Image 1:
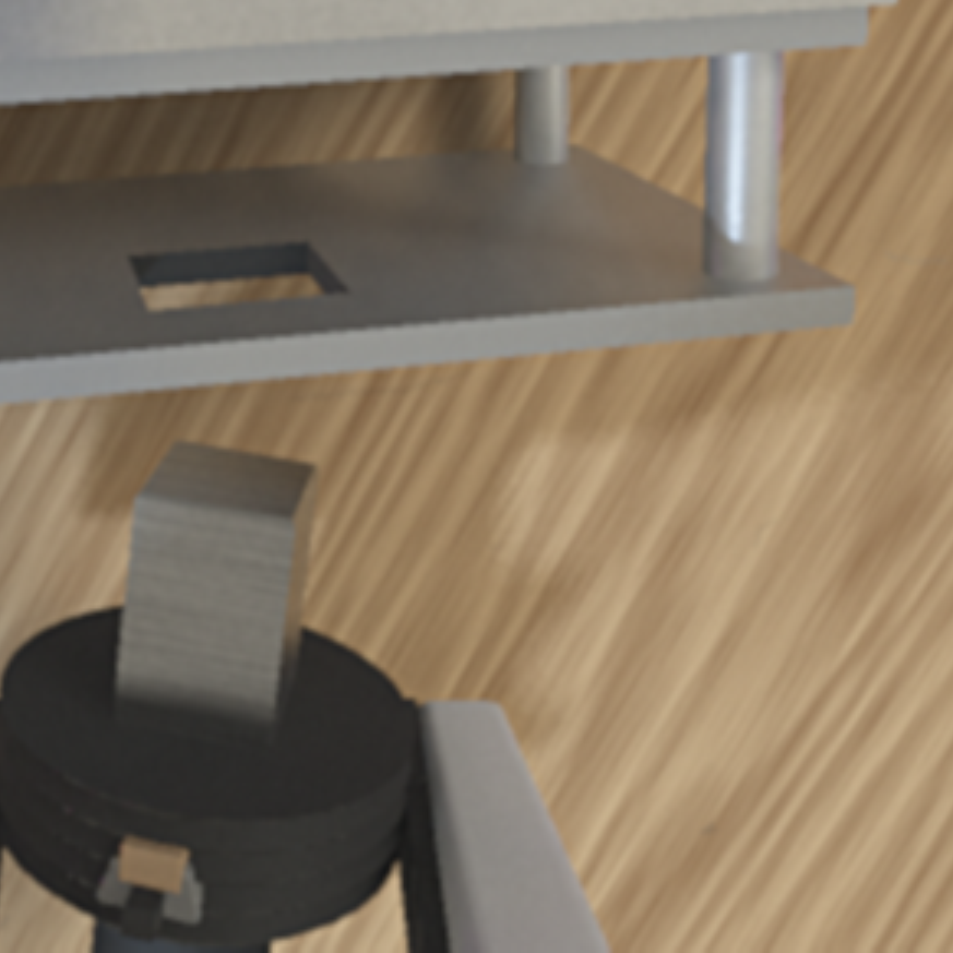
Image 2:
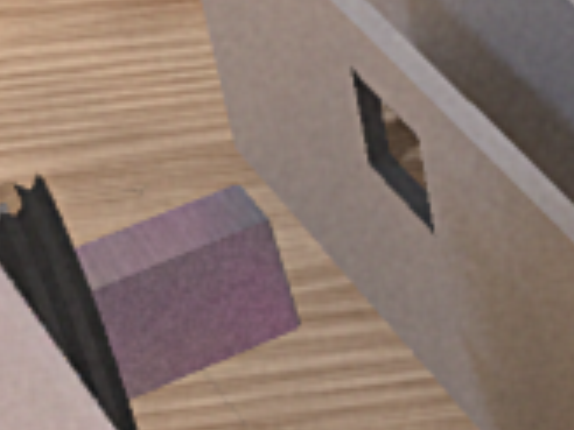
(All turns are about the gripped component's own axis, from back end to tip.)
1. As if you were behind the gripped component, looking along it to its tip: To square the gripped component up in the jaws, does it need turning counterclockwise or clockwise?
Clockwise

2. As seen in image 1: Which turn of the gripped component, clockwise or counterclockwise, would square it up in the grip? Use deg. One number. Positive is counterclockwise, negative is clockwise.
13
